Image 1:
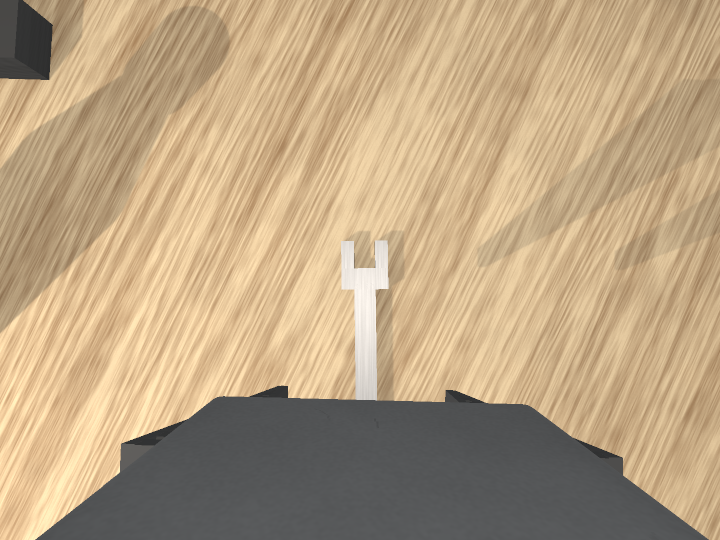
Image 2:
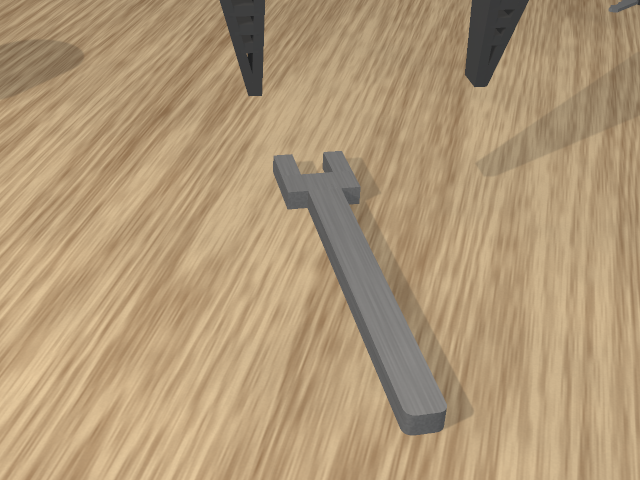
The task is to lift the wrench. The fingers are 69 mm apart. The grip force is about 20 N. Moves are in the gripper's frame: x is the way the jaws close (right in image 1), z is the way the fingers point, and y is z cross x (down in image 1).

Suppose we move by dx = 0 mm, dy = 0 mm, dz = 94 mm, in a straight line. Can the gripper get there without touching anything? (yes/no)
no

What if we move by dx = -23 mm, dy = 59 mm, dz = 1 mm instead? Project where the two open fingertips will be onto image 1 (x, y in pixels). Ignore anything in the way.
[232, 531] and [389, 535]

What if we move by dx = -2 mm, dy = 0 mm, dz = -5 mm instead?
[280, 400] and [442, 405]

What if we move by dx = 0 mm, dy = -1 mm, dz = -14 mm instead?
[280, 406] and [453, 410]
